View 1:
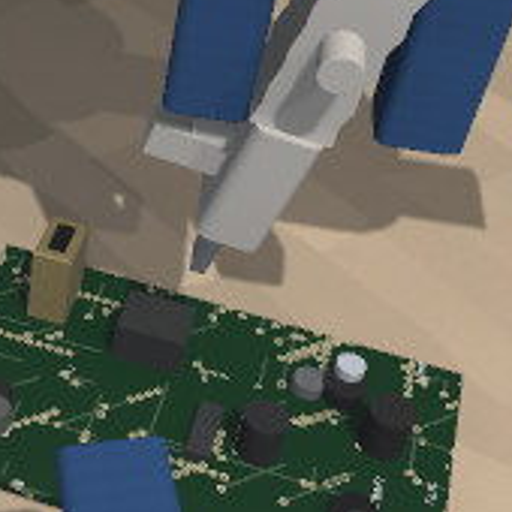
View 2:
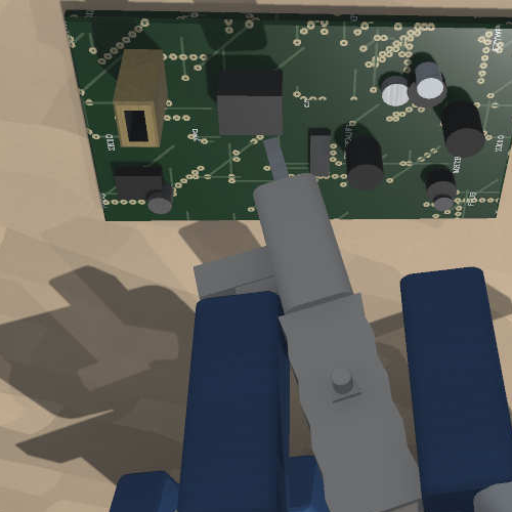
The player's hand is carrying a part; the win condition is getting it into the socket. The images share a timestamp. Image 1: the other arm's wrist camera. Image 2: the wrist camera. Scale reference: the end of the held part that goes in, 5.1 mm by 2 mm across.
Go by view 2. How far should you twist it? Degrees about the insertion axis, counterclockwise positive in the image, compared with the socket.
-9

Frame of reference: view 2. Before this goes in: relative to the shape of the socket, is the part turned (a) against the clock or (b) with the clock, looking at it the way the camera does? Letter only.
a

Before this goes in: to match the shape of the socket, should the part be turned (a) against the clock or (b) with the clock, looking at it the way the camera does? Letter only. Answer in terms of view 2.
b

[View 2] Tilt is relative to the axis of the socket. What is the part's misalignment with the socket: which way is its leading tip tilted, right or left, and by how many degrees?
Left, 13 degrees

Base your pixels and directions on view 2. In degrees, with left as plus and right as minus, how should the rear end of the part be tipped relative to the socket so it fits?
+13°

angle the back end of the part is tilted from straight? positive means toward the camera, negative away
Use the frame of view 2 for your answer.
-3°

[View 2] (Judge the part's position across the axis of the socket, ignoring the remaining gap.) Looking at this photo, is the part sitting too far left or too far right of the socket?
It's sitting too far right.

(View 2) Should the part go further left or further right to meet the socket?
left

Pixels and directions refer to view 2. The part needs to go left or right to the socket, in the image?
Left
